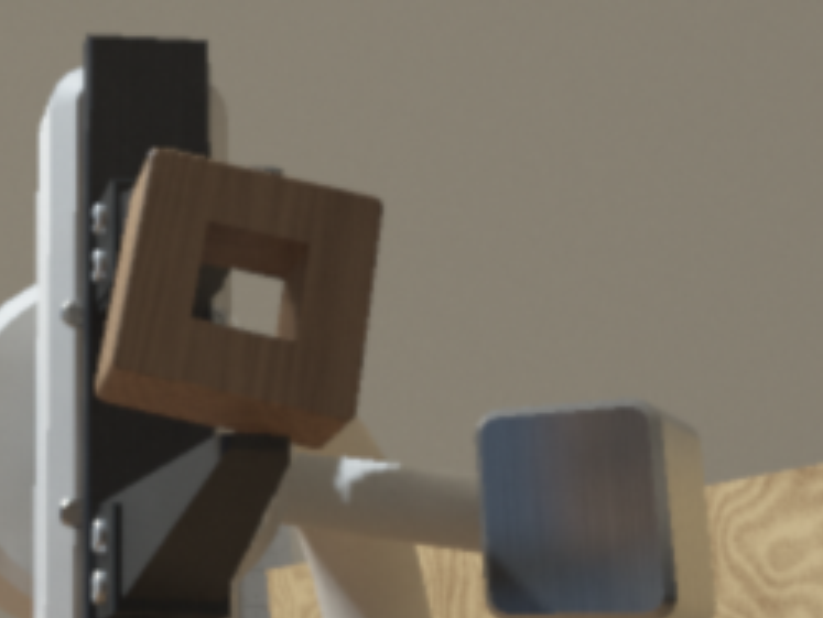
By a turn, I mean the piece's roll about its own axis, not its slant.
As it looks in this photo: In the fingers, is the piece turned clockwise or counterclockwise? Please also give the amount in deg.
clockwise, 11°
